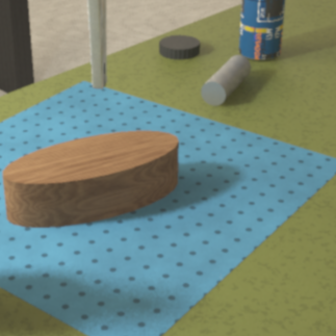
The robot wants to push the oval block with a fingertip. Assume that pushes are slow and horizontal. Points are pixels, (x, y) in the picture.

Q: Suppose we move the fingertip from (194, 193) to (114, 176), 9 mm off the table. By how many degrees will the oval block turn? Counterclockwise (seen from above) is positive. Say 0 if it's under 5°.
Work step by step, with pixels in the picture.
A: In the picture, it goes mostly left.
The center of mass is at (93, 177). Projected to the push's height, it's at (94, 189).
The push's line passes above the center of mass.
Pushing left, above the center of mass, turns it counterclockwise.
Answer: 24
